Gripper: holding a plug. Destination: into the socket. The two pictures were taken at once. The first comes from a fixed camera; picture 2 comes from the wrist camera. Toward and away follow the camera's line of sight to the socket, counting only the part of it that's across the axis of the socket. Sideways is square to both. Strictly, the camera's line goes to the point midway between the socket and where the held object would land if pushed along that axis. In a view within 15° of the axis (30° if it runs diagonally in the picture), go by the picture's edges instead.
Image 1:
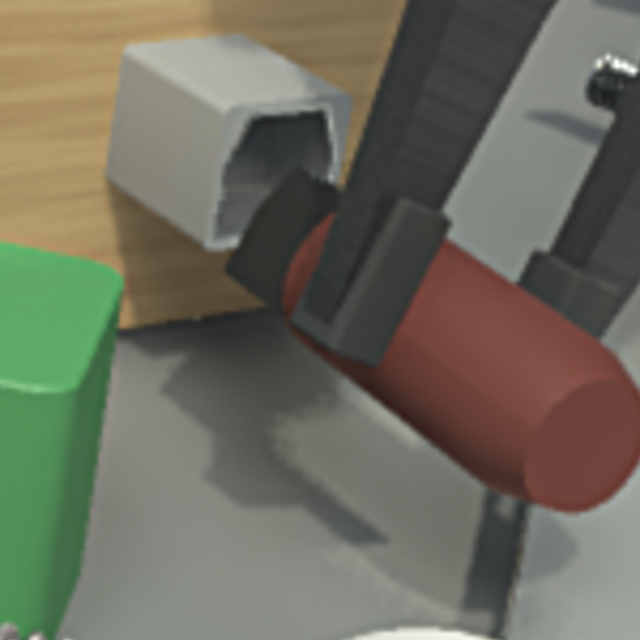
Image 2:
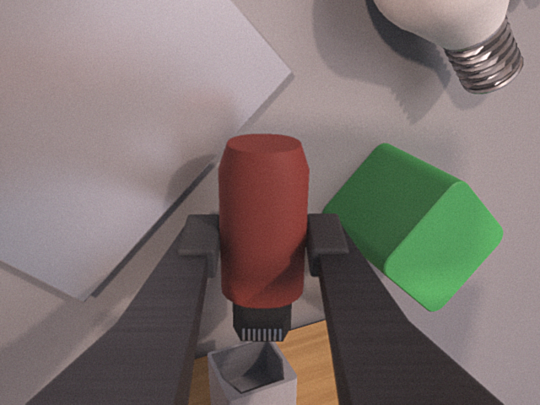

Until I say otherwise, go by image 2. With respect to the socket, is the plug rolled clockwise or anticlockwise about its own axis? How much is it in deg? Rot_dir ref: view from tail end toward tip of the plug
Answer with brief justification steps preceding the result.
Across its tip, its midline runs from [233, 324] to [290, 324]
Matched to the socket, that would run from [234, 331] to [287, 317]
So it's rolled about 23° clockwise
Answer: 23° clockwise
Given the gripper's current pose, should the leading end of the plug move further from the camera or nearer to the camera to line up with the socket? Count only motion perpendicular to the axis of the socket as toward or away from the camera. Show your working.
Image 2: tip at [261, 324], socket at [251, 365]
Image 1: tip at [296, 233], socket at [279, 171]
Let g be the gap along the axis, d the offset away from image 2's camera, and s the offset to the right in image 2
s ≈ 2.9 mm
In image 2 it looks 9.8 mm out along the axis: 0.72 g + 0.7 d - 0.01 s = 9.8
In image 1 it looks 4.9 mm across the axis (down is positive): 0.99 d + 0.14 s = 4.9
Solving: g = 9.2 mm, d = 4.5 mm
Answer: nearer
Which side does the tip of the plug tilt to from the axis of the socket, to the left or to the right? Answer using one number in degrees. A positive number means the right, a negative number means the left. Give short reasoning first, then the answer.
Tip at [261, 324]
30 mm back along its center line: [263, 218]
If it were straight, that would be at [261, 220]
The difference has a component of 2.3 px to the right
At about 4.34 px/mm, that's 2.3 / 4.34 = 0.5 mm
Its tail end leans asin(0.5 / 30) = 1° that way, so its tip points to the left
Answer: -1
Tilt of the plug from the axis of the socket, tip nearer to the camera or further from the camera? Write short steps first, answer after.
If it were straight, the plug would be seen about 50° from end-on
It's seen about 53° from end-on
Its tail end leans 53 - 50 = 3° further from the camera, so its tip points nearer to the camera
Answer: nearer
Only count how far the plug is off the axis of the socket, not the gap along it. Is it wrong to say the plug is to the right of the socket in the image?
No
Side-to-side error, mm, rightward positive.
2.9 mm
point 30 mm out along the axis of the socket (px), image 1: [455, 279]
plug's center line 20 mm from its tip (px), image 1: [408, 315]
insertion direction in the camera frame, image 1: [-0.49, -0.31, 0.82]
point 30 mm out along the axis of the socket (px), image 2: [248, 266]
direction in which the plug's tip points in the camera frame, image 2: [-0.01, 0.92, 0.40]
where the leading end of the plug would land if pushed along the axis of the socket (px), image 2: [262, 352]
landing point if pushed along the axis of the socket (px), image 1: [244, 200]
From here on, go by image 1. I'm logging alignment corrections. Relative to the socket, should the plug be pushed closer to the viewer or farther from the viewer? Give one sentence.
It should be pushed farther from the viewer.
